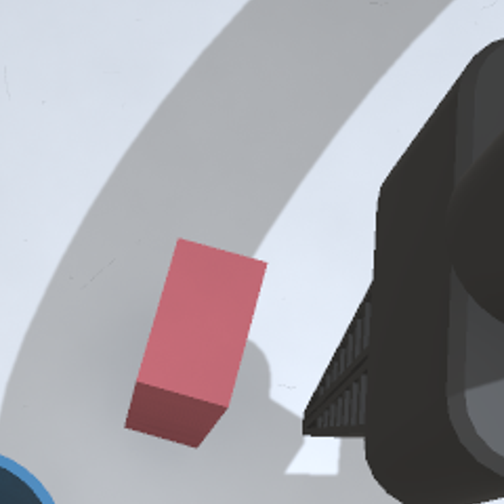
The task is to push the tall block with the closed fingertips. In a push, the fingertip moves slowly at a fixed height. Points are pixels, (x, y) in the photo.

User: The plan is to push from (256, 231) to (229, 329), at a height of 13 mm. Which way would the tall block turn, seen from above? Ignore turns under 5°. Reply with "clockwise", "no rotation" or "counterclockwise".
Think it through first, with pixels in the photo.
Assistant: In the photo, it goes mostly down.
The center of mass is at (188, 353). Projected to the push's height, it's at (180, 371).
The push's line passes right of the center of mass.
Pushing down, right of the center of mass, turns it clockwise.
Answer: clockwise
